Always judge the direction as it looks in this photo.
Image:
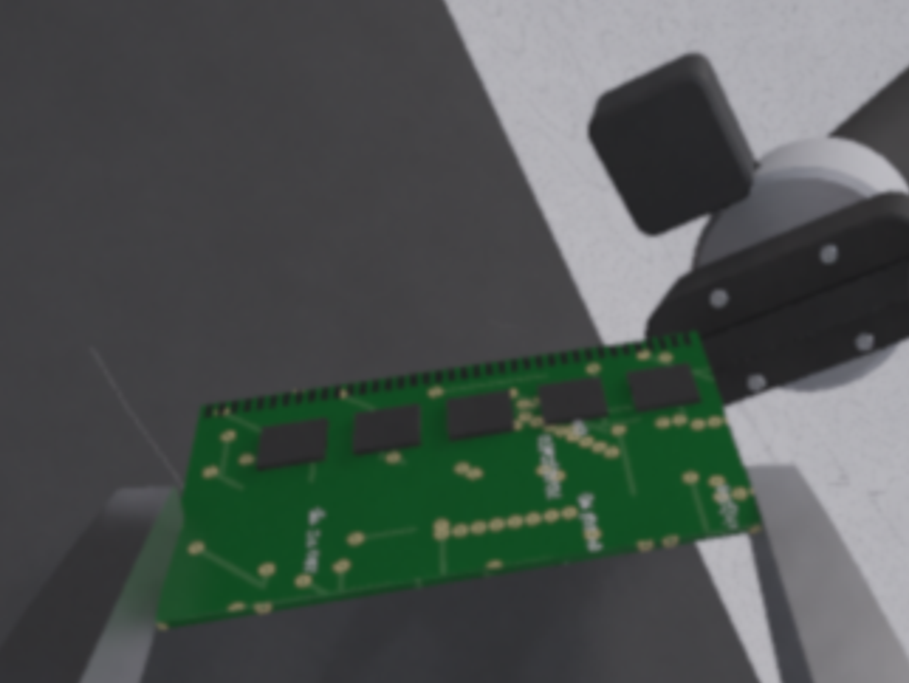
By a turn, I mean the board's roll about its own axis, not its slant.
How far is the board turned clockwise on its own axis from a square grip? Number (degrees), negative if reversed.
-5.4
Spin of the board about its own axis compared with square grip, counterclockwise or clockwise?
counterclockwise
